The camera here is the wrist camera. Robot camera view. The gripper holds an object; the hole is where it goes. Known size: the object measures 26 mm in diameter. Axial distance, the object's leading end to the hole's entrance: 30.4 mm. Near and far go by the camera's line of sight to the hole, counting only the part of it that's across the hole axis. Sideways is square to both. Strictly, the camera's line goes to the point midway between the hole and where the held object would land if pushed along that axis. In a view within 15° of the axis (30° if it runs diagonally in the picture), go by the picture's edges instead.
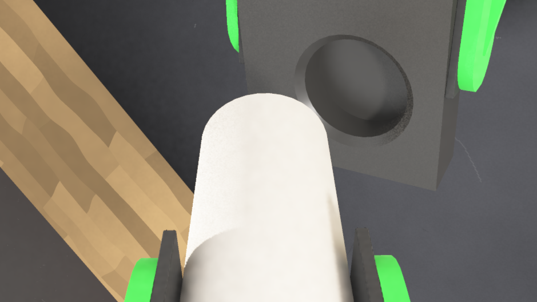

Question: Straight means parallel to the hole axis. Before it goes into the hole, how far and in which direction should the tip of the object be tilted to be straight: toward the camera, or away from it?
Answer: 17° toward the camera
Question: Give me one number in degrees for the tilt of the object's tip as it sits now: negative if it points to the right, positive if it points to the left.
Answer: +25°
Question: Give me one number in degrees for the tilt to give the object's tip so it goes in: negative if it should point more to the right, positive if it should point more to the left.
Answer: -25°
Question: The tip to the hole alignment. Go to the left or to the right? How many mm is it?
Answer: 6 mm right
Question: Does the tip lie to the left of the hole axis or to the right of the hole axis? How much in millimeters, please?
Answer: 6 mm left
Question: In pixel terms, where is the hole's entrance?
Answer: x=350, y=94
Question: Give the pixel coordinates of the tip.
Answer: x=264, y=147
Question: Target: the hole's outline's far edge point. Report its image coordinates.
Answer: x=322, y=125
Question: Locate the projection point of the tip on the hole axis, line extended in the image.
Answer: x=292, y=163
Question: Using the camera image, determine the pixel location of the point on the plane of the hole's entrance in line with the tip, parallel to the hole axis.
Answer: x=326, y=81
